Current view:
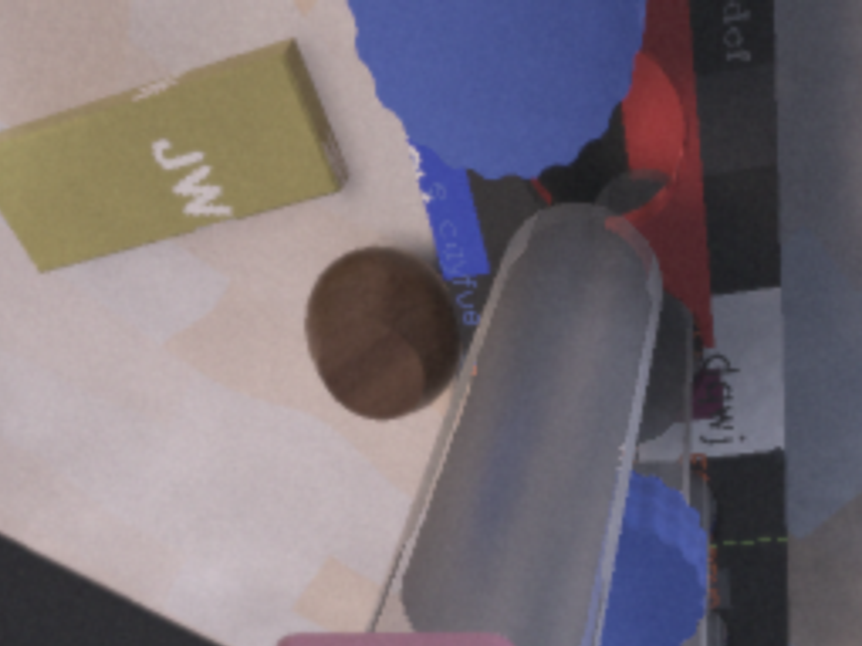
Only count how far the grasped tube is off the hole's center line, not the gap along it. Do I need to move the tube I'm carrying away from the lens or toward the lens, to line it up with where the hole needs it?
I need to move it toward the lens.
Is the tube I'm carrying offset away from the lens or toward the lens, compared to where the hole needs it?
It's offset away from the lens.
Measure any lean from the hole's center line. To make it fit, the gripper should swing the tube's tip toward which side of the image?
Left
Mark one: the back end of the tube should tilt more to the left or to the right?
right
